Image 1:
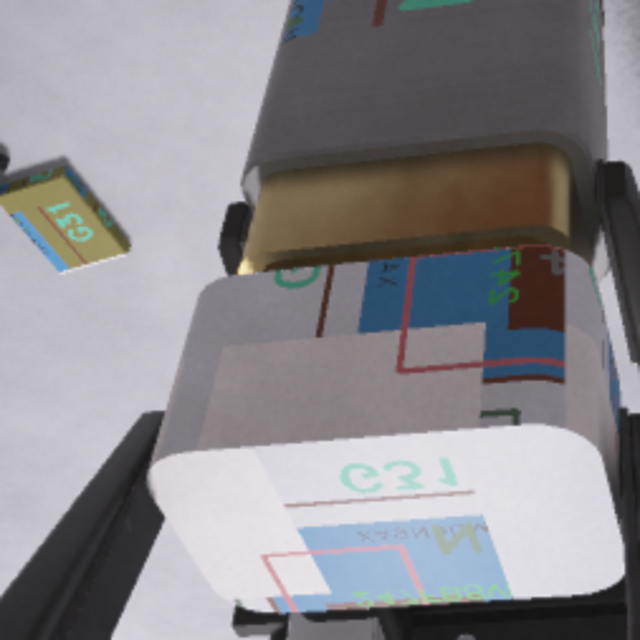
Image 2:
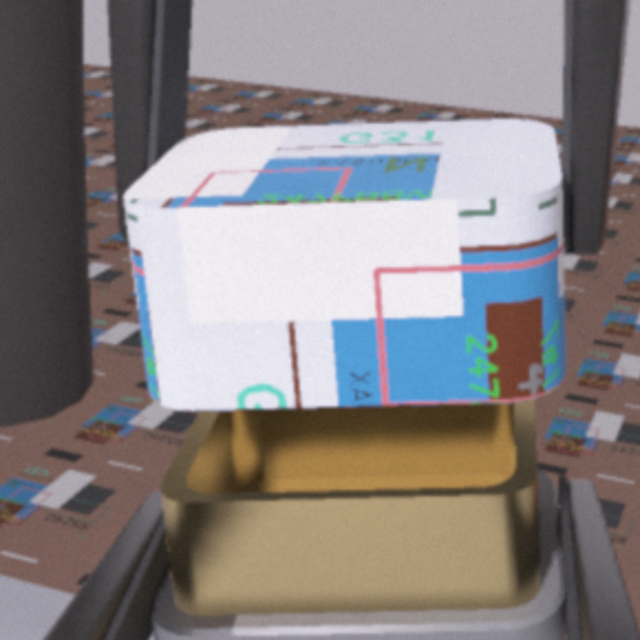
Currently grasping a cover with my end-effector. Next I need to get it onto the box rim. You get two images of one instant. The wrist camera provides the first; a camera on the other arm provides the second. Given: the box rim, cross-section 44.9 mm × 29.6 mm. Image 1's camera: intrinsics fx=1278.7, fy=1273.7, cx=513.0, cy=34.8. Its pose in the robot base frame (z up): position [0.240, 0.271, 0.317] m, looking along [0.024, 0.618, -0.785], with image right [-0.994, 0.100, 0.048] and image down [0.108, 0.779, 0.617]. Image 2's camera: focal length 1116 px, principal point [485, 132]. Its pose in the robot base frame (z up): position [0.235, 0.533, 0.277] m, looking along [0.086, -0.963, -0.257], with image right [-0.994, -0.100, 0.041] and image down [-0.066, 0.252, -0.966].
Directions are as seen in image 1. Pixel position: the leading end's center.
[413, 348]
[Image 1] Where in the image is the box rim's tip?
[420, 311]
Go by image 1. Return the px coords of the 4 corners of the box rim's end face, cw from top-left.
[229, 256], [566, 221], [599, 363], [294, 389]
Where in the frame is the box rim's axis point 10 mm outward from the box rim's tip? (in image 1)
[414, 372]
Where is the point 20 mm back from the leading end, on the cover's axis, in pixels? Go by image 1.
[397, 489]
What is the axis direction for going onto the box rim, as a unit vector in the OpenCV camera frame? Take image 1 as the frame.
[0.03, -0.63, 0.78]
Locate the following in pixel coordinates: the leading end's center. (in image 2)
[368, 341]
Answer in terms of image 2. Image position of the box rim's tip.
[359, 432]
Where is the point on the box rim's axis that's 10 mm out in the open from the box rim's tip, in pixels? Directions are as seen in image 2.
[354, 360]
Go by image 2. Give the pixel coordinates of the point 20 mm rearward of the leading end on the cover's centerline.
[357, 194]
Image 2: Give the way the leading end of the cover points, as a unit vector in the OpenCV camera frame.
[0.04, 0.97, 0.25]
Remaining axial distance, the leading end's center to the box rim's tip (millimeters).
10.2 mm
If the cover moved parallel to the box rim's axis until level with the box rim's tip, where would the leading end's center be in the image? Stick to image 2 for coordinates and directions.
[373, 412]
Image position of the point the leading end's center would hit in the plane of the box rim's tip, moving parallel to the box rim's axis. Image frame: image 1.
[420, 286]
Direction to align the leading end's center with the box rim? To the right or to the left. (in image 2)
left
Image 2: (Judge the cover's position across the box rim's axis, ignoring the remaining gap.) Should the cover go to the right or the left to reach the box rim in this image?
The left
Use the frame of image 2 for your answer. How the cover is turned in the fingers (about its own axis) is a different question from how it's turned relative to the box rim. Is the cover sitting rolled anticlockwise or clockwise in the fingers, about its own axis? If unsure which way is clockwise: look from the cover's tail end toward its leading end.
anticlockwise
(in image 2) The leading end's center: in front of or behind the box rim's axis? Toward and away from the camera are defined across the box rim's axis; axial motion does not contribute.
behind
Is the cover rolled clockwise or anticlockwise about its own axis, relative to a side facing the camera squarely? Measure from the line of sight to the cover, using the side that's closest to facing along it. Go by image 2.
clockwise
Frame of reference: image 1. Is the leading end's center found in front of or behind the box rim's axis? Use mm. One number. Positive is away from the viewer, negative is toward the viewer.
-5.2
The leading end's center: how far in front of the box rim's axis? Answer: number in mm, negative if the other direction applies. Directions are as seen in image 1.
5.2
